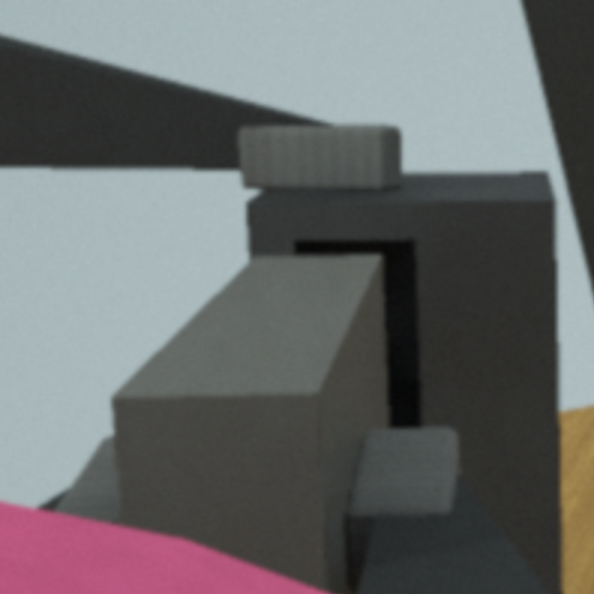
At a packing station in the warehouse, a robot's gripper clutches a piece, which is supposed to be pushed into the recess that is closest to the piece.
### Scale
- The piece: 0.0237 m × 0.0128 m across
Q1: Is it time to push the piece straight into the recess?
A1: No. Shift the piece 1.3 mm right and 2.3 mm down in the image. Then slide it straight in.
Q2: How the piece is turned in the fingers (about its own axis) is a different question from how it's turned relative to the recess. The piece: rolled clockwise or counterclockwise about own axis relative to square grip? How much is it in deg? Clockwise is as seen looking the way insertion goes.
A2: 0 degrees
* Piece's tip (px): (323, 369)
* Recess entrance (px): (359, 344)
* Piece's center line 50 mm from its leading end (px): (265, 490)
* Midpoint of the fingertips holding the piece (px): (283, 470)
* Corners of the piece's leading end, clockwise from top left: (254, 256), (381, 255), (390, 477), (266, 481)
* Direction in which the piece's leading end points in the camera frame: [-0.13, -0.22, 0.97]
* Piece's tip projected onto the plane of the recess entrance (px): (347, 325)
